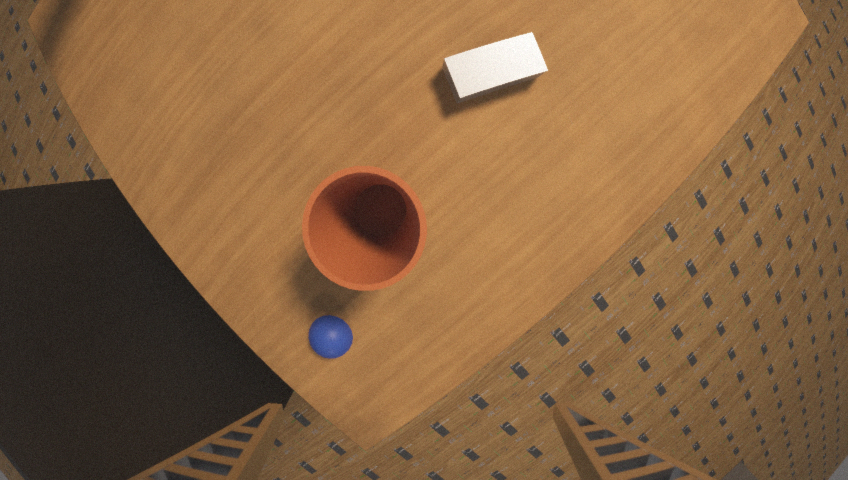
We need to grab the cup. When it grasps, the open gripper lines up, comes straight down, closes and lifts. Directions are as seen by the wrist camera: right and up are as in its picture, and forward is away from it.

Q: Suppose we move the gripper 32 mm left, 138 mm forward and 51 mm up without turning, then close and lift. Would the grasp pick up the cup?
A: Yes

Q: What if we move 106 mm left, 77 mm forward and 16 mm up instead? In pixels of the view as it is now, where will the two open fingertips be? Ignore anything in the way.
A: (159, 304) and (289, 312)

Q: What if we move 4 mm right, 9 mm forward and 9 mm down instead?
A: (305, 426) and (553, 422)
